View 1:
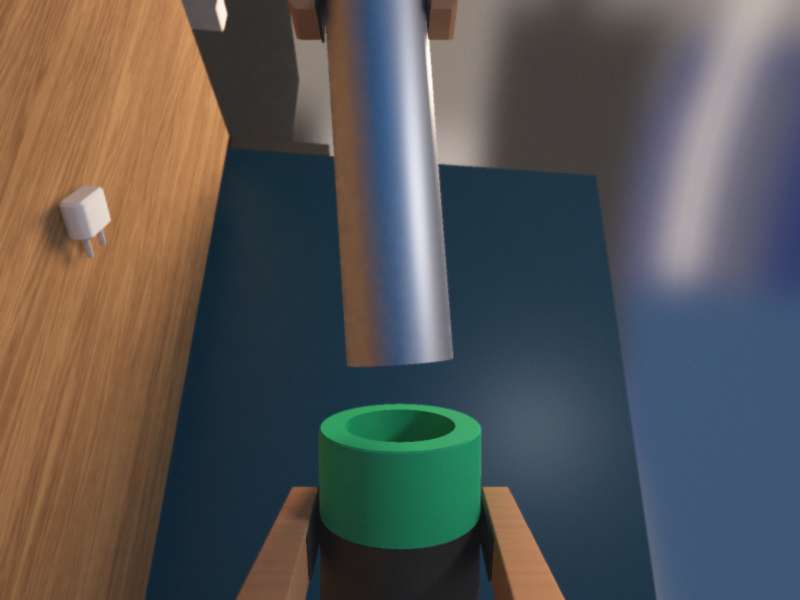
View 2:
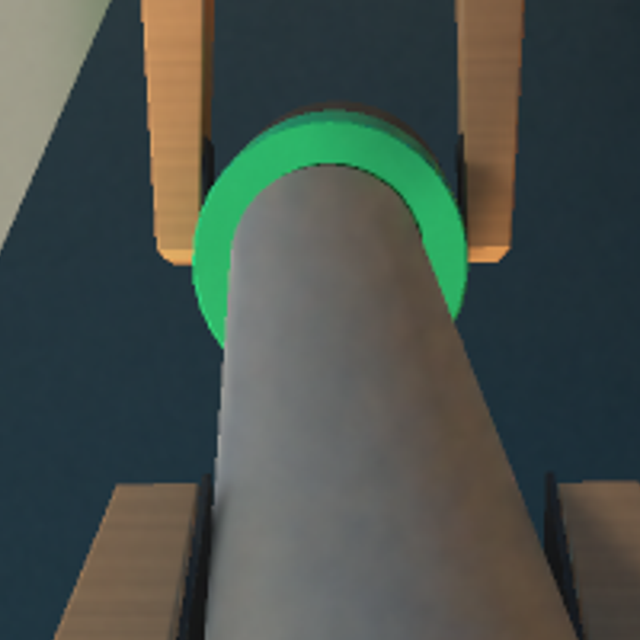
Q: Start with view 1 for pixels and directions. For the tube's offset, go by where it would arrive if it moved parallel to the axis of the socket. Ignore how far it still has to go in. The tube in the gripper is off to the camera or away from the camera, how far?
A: To the camera, 2 mm.
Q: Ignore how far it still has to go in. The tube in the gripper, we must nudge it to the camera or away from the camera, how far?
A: Away from the camera, 2 mm.
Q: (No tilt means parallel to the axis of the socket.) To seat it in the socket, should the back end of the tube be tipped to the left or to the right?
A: right
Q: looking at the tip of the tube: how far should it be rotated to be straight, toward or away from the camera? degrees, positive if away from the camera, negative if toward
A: +7°
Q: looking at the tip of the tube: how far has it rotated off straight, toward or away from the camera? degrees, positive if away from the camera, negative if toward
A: -7°
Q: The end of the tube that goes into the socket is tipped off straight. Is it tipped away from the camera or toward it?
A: toward
